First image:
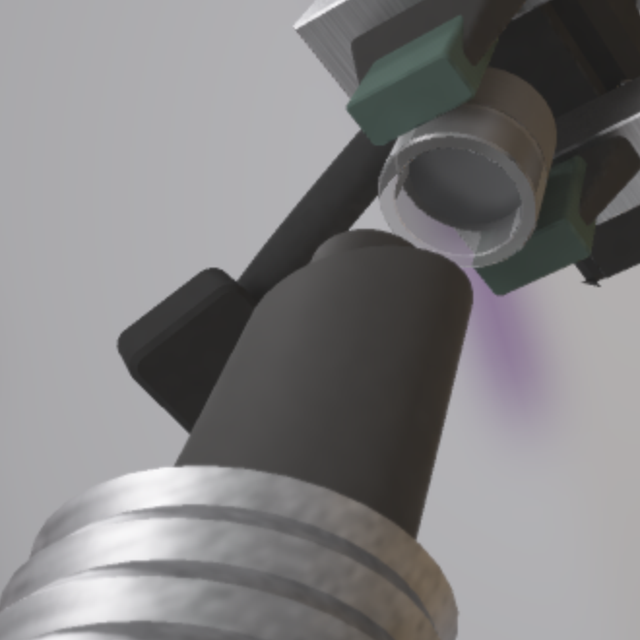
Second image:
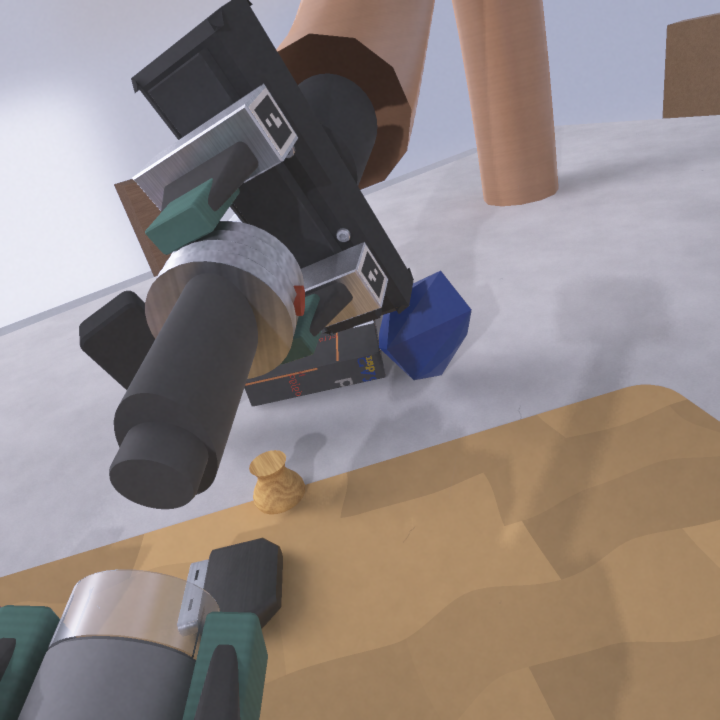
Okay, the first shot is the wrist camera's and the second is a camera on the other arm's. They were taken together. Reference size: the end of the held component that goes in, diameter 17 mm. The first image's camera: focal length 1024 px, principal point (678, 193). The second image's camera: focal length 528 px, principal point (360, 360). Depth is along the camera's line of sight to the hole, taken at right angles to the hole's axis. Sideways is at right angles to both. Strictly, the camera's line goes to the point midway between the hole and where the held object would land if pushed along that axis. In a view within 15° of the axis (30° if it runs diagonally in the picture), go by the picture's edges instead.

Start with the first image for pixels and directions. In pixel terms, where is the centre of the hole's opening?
(457, 204)

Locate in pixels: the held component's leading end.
(374, 276)

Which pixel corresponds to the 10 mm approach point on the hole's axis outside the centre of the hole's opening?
(443, 241)

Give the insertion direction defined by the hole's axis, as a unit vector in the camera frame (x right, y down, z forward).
[0.02, -0.53, 0.85]

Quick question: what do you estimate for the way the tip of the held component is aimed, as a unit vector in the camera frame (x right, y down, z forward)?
[-0.02, -0.55, 0.84]

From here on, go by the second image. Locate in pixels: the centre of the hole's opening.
(148, 601)

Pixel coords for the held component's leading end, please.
(151, 485)

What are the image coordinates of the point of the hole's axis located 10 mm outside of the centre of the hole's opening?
(165, 548)

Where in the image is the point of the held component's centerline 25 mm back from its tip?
(190, 394)

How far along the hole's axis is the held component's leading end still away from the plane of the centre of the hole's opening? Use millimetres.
19.6 mm

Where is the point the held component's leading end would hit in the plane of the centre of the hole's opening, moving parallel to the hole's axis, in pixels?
(115, 585)

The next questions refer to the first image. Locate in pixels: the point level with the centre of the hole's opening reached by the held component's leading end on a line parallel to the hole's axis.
(409, 200)

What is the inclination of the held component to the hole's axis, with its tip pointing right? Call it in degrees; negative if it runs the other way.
-2

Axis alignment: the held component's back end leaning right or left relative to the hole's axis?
right
